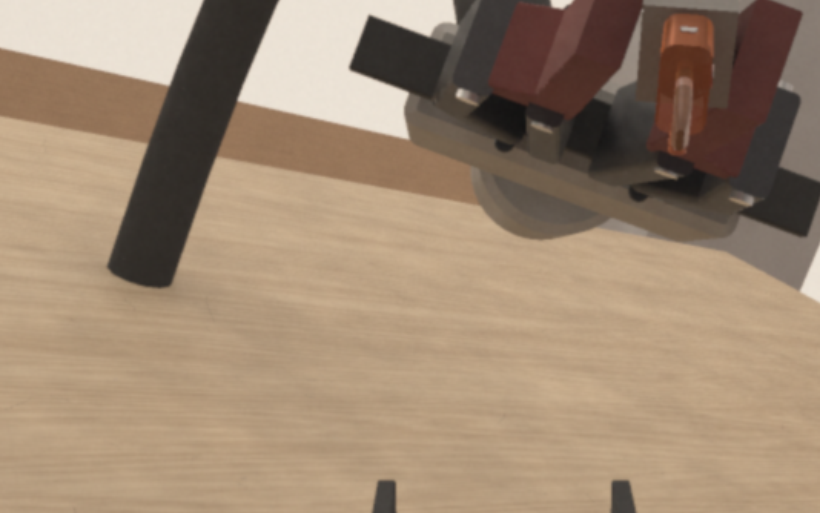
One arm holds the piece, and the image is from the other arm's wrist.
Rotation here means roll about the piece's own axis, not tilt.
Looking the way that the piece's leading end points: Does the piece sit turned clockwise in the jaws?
yes
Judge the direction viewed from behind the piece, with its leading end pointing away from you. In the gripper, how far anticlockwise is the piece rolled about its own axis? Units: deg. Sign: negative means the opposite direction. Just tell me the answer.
-17
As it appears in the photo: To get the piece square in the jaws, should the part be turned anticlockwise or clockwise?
clockwise
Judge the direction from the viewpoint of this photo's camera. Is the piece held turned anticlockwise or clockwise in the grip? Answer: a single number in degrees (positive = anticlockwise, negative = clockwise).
17
